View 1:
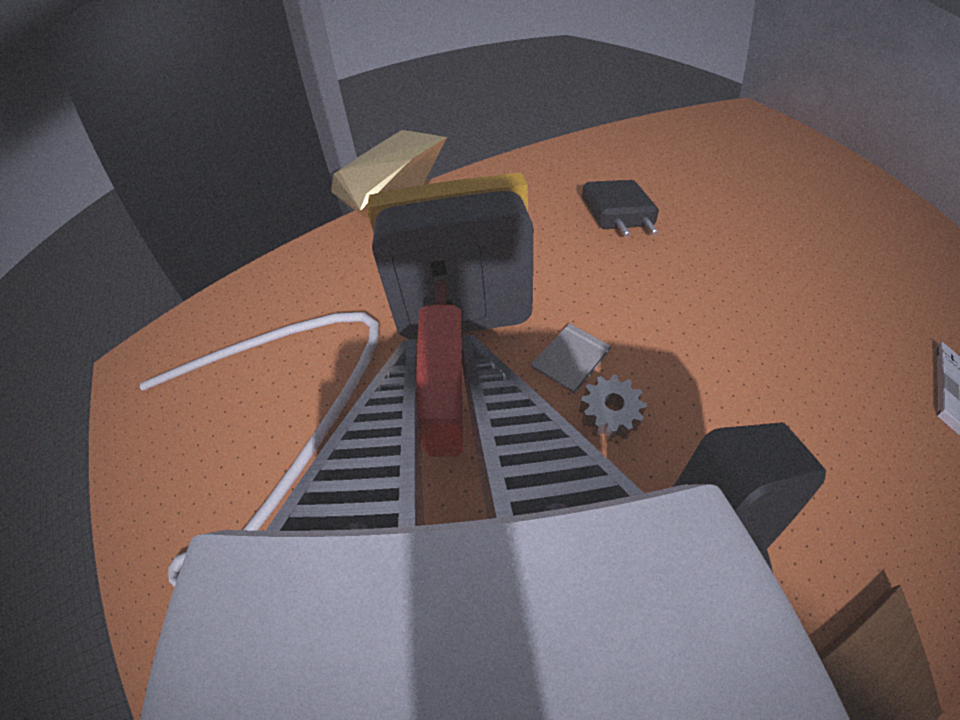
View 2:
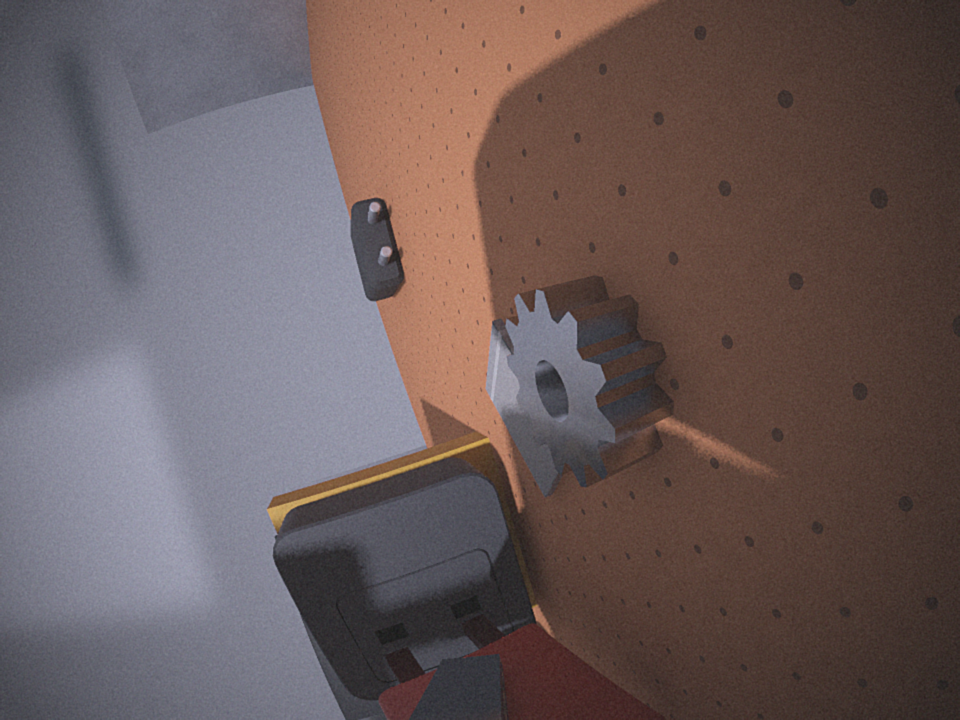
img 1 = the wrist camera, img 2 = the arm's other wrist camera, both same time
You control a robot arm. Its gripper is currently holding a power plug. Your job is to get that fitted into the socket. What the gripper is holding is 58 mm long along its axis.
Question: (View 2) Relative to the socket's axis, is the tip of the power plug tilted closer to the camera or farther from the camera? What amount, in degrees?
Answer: closer, 5 deg
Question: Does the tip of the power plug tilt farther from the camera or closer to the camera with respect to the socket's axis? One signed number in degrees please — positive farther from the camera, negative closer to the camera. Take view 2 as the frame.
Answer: -5
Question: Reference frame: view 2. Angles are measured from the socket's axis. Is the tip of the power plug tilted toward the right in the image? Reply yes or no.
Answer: no
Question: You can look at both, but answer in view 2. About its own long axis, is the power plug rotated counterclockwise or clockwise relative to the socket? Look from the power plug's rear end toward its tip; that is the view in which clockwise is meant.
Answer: clockwise
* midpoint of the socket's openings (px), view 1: (442, 289)
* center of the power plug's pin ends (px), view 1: (442, 301)
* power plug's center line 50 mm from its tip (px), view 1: (441, 419)
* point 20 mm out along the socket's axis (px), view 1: (445, 323)
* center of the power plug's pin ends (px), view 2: (435, 639)
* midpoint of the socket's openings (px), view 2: (430, 622)
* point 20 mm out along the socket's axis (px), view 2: (447, 666)
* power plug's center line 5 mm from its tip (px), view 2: (444, 649)
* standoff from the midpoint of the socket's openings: 8 mm
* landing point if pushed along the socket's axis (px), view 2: (429, 623)
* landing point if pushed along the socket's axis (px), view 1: (441, 288)
